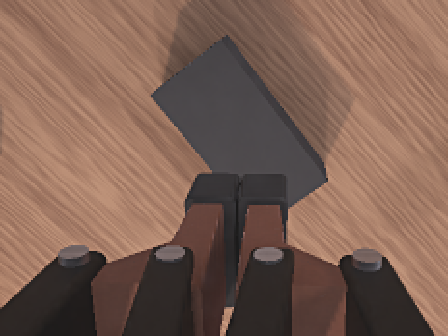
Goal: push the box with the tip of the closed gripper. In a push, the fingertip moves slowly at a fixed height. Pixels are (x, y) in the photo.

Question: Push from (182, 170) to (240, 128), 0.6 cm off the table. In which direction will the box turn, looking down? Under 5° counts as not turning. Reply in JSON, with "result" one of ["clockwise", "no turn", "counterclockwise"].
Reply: {"result": "no turn"}
